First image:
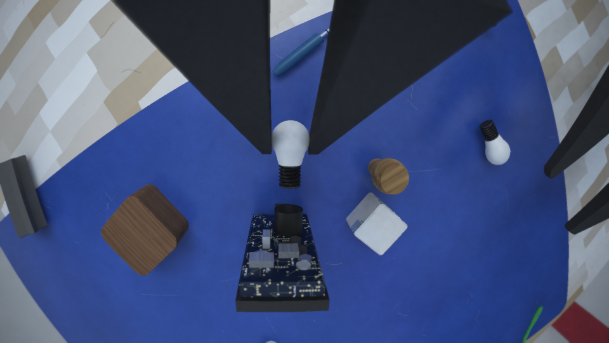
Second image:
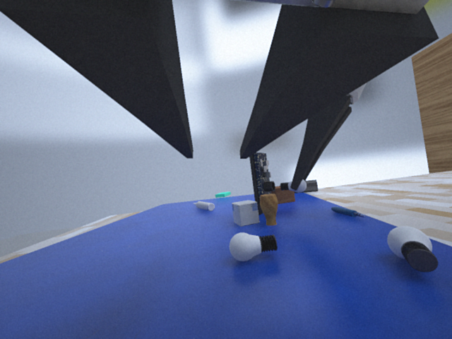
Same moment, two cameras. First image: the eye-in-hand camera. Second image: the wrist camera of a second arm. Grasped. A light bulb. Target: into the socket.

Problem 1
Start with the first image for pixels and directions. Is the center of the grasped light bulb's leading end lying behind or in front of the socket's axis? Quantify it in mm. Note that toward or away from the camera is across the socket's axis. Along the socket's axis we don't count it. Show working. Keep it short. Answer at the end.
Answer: The first image: leading end at (289, 186), socket at (288, 208)
The second image: leading end at (281, 186), socket at (273, 186)
Let g be the gap along the axis, d the offset away from the first image's camera, and s the offset to the right in the first image
s ≈ 0.5 mm
In the first image it looks 12.1 mm out along the axis: 0.94 g + 0.33 d = 12.1
In the second image it looks 1.6 mm across the axis (down is positive): 1.0 d + 0.05 s = 1.6
Solving: g = 12.3 mm, d = 1.6 mm
So: behind, 1.6 mm

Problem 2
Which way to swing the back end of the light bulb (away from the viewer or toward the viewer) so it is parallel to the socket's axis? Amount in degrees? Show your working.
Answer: If it were straight, the light bulb would be seen about 75° from end-on
It's seen about 75° from end-on
Its back end leans 75 - 75 = 0°
So: 0°
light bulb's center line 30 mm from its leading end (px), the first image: (290, 129)
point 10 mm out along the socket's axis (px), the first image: (288, 191)
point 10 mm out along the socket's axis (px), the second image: (279, 185)
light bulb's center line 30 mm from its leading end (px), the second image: (302, 185)
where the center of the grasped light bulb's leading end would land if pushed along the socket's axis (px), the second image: (273, 187)
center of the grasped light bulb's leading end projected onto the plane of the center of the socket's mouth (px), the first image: (289, 207)
